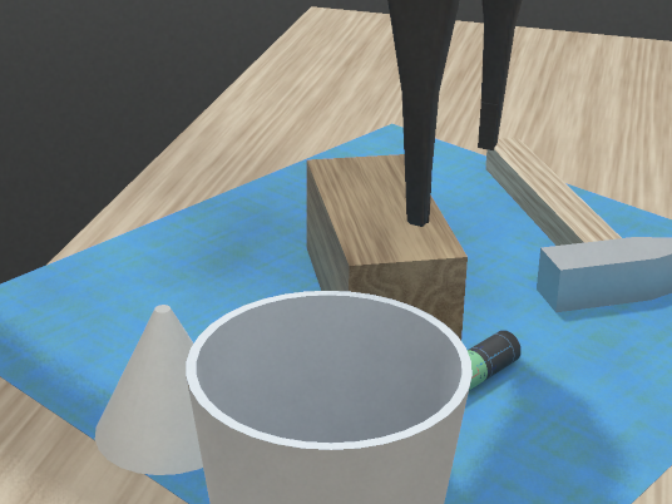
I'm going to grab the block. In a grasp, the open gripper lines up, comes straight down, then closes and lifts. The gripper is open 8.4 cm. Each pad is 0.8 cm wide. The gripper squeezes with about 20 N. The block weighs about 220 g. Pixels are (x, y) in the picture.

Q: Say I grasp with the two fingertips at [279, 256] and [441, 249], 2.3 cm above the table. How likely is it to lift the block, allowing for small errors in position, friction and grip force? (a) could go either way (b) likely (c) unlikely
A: b
